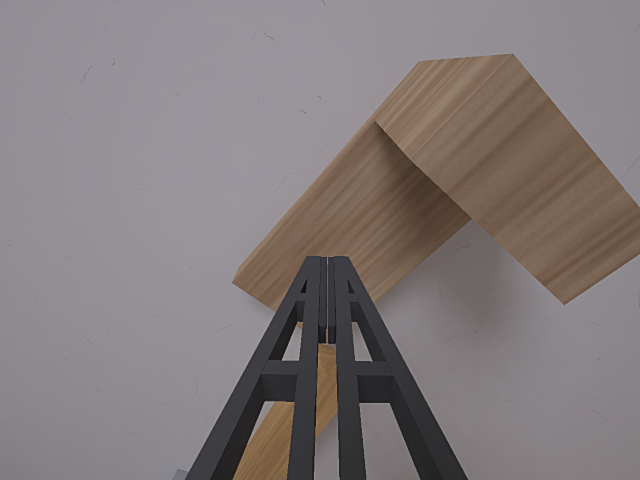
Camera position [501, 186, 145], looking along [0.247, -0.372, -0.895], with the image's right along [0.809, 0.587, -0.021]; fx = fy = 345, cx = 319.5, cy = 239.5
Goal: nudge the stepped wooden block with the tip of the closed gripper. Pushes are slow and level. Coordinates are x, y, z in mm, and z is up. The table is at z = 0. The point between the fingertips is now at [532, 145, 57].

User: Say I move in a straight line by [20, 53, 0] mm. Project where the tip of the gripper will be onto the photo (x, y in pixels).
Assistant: [517, 158]

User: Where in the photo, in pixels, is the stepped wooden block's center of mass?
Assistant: [412, 201]

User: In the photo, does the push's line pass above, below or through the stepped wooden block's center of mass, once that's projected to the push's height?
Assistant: Above it

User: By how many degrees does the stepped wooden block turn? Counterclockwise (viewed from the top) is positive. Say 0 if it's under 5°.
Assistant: -10

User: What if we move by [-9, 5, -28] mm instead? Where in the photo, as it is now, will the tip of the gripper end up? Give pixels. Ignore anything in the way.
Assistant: [315, 201]

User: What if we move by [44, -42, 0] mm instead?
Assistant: [354, 404]
